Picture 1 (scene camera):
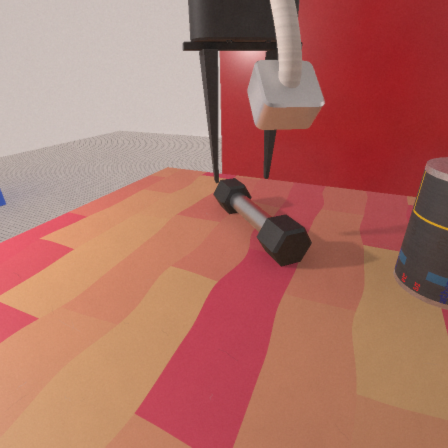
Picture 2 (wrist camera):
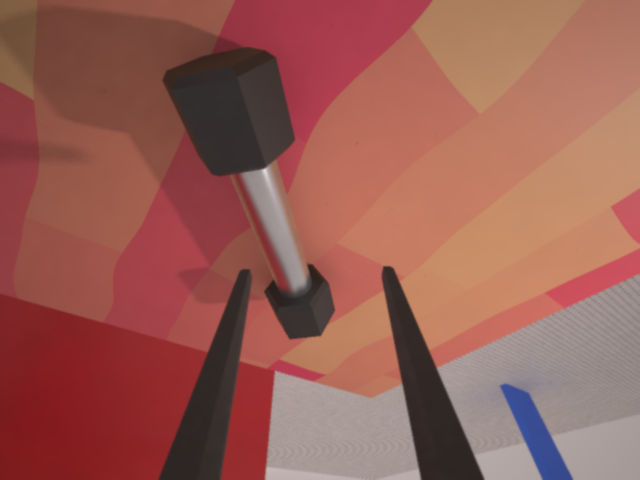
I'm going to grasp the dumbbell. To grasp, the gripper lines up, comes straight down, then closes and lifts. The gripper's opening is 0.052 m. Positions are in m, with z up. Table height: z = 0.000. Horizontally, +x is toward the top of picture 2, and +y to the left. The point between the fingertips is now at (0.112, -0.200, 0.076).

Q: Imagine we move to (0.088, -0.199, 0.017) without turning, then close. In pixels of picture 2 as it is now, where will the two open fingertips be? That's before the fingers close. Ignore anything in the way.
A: (270, 224) and (357, 222)

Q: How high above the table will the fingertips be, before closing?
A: 0.017 m

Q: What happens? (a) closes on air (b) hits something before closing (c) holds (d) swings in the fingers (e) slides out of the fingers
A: b
